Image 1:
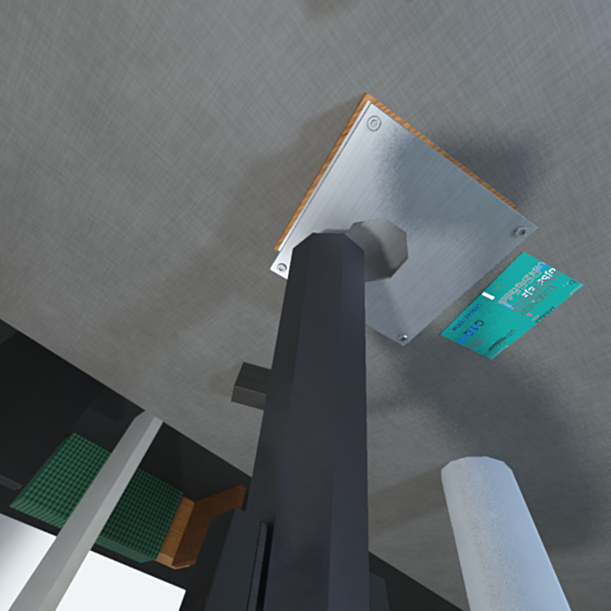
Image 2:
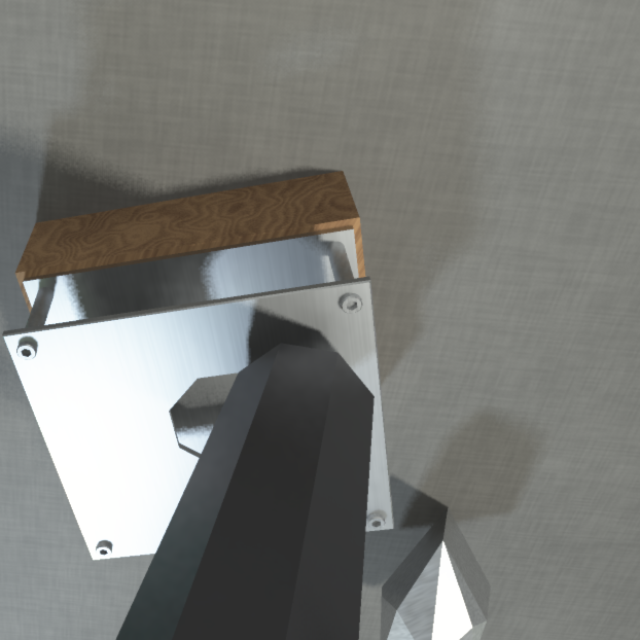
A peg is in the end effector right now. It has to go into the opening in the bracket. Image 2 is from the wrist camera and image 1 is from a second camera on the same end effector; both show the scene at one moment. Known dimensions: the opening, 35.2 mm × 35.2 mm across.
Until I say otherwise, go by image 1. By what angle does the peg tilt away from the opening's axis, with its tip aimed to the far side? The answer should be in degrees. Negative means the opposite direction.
-19
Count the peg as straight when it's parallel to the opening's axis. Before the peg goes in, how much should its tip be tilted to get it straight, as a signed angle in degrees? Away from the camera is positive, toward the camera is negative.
+19°
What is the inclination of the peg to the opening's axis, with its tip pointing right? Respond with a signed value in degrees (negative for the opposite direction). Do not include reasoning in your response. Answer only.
1
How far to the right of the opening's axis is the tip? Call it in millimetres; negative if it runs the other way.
-22.8
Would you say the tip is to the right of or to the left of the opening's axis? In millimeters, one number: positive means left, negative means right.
22.8
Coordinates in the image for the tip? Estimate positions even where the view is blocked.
(327, 259)
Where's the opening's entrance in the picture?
(372, 251)
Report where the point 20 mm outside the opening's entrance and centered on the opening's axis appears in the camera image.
(375, 269)
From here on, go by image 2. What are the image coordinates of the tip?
(301, 408)
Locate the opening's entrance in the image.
(234, 422)
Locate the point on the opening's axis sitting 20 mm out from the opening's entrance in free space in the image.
(236, 476)
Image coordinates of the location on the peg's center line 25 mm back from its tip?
(289, 459)
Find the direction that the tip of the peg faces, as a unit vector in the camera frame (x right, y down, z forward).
[0.28, -0.27, 0.92]
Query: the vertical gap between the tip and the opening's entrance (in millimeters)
11.1
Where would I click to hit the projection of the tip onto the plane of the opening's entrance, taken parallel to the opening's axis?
(297, 380)
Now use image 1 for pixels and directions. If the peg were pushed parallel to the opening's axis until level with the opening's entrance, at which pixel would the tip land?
(329, 250)
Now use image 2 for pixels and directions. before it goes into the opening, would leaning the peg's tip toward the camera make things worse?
no
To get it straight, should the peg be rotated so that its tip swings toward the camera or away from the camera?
Toward the camera
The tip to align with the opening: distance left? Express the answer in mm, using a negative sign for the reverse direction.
18.5
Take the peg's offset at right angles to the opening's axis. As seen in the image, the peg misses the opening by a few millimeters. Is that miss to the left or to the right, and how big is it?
To the right, 18.5 mm
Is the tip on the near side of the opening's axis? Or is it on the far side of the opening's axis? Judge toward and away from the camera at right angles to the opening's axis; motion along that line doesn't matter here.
Near side
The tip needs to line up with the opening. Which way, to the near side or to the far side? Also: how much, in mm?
13.5 mm to the far side
